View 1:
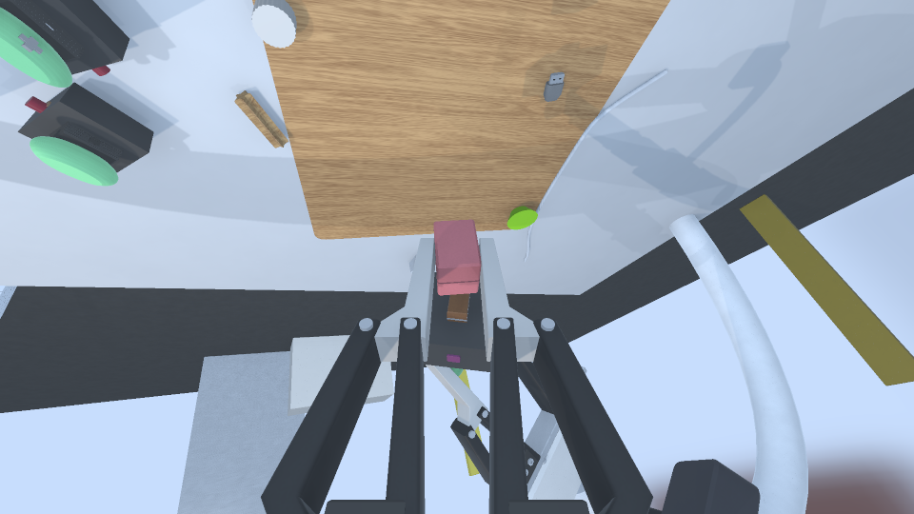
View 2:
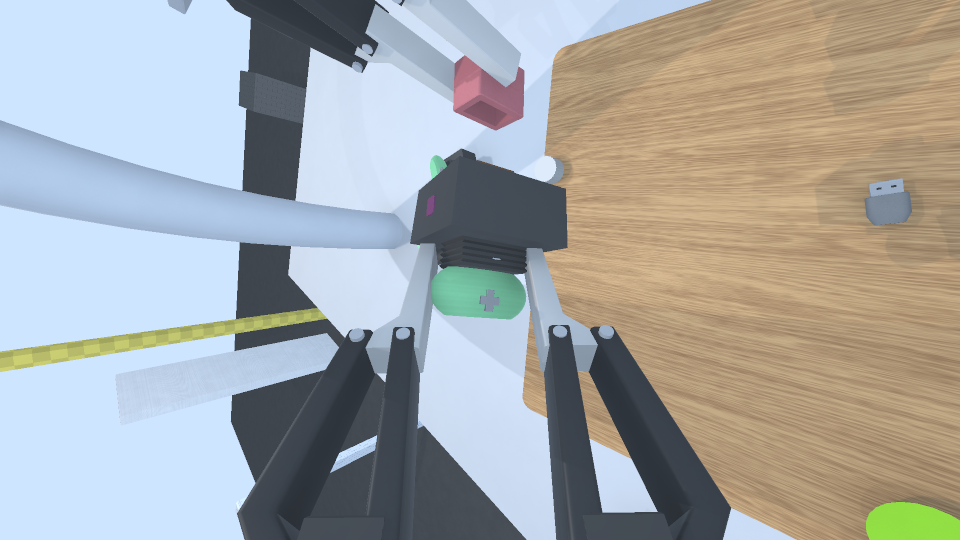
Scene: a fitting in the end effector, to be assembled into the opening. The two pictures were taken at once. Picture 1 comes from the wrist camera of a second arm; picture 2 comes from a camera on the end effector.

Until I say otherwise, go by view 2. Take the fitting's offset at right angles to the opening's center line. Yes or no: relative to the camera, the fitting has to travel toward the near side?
No

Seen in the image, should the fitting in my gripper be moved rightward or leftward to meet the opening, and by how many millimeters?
Leftward, 1.4 mm

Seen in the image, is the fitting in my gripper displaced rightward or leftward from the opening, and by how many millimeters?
Rightward, 1.4 mm

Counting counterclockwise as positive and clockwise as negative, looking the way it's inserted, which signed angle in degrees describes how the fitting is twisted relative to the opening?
13°

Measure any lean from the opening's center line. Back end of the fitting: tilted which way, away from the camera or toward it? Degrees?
Toward the camera, 3°

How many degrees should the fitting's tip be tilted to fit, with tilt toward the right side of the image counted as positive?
-2°

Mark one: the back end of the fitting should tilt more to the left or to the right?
right

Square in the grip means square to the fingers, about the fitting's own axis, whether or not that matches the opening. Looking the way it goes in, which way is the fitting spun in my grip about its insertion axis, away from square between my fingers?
Clockwise

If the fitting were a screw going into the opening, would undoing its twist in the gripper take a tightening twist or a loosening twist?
It would take a loosening twist of 29 degrees.
